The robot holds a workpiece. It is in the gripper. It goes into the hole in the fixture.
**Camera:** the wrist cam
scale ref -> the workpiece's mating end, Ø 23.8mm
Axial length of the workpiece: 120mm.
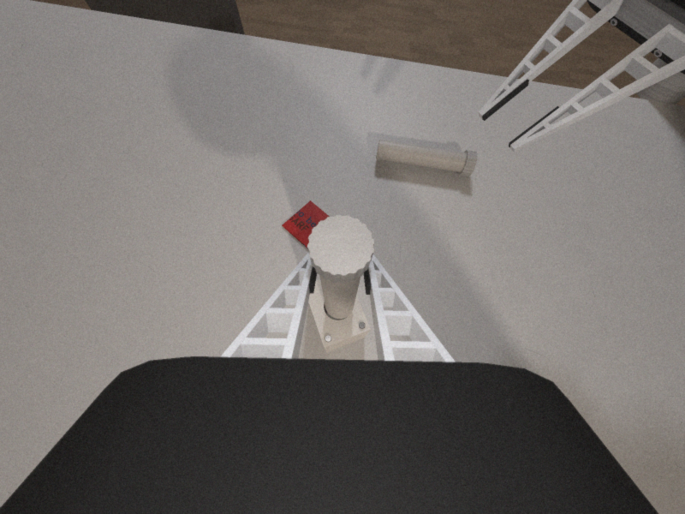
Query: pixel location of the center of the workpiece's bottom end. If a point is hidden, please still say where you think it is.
[339, 304]

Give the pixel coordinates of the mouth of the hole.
[337, 305]

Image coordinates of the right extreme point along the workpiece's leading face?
[352, 304]

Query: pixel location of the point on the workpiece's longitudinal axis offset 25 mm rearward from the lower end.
[339, 297]

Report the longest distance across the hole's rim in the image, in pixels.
29

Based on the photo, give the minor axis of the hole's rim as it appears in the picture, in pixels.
28

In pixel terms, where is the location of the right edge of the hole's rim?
[352, 305]

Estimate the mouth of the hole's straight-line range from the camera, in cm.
24.5 cm

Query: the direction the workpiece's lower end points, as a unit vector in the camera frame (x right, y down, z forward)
[-0.02, 0.38, 0.92]

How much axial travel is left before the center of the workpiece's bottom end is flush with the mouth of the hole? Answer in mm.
Can't tell exactly when looking along the axis: about 0 to 17 mm. A side view would help.

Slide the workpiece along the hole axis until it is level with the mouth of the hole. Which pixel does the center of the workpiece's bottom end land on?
[339, 306]

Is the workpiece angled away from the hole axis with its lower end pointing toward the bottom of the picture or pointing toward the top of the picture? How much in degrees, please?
0.0°
